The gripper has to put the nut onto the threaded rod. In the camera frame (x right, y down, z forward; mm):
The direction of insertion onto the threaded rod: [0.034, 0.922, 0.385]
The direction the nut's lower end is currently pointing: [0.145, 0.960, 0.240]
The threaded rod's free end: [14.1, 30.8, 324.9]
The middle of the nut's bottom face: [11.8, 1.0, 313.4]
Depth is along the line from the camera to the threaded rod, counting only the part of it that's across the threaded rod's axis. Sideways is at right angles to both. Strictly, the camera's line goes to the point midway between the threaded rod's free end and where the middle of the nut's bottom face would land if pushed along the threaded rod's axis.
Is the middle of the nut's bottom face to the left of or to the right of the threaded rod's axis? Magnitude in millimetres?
left, 1 mm
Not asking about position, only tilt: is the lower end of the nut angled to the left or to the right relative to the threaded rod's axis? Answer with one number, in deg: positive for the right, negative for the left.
7
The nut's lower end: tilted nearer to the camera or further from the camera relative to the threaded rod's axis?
nearer
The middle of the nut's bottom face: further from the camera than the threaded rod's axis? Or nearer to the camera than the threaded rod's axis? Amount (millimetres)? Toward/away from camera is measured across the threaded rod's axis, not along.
further, 1 mm
